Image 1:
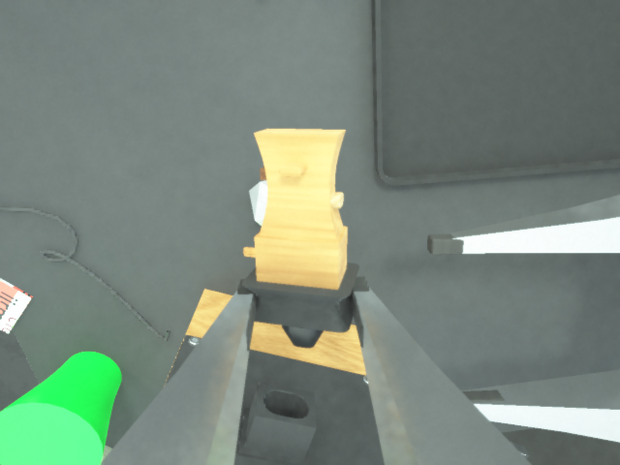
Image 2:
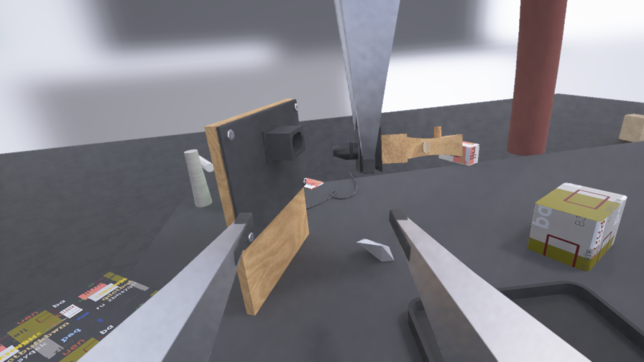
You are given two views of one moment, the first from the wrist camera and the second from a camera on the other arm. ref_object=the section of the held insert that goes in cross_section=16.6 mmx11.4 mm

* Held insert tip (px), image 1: (304, 343)
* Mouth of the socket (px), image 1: (286, 403)
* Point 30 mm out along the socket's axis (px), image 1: (309, 339)
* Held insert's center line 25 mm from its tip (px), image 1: (303, 283)
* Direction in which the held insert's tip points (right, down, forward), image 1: [0.01, 0.94, 0.34]
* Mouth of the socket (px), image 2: (297, 142)
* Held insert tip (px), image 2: (333, 151)
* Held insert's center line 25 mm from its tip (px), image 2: (371, 149)
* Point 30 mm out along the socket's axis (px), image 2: (341, 142)
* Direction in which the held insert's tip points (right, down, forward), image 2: [-1.00, 0.05, 0.02]
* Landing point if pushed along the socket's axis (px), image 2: (299, 151)
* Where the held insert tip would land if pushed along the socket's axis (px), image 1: (286, 391)
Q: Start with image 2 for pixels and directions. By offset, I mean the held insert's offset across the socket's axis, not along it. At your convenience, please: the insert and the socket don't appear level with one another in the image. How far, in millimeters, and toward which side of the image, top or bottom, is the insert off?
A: Toward the bottom, 6.0 mm
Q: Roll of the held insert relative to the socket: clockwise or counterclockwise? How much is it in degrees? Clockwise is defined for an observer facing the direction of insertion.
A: 16° clockwise
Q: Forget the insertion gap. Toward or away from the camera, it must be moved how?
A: Toward the camera
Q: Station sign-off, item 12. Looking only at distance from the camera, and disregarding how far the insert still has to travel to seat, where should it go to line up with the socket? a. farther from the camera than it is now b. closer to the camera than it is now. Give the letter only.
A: b
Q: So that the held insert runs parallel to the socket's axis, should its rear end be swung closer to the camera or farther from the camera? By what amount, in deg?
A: 17° closer
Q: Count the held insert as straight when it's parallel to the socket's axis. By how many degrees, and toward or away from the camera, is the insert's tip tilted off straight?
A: 17 degrees, toward the camera.
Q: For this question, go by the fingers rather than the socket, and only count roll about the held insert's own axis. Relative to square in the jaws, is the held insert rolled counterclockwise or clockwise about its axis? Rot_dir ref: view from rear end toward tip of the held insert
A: Clockwise
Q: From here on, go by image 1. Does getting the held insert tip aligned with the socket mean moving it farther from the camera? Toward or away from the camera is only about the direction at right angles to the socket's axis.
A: No
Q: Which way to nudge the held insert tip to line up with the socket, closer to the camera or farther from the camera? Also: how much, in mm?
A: 6.1 mm closer
